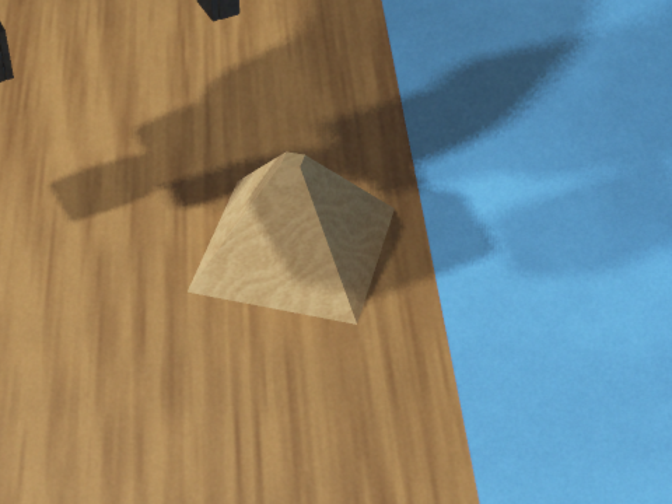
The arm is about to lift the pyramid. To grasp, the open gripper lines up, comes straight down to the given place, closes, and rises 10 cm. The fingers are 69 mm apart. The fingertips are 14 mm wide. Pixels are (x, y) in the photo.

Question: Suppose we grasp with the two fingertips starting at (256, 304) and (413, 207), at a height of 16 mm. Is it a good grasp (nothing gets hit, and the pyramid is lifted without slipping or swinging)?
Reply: No
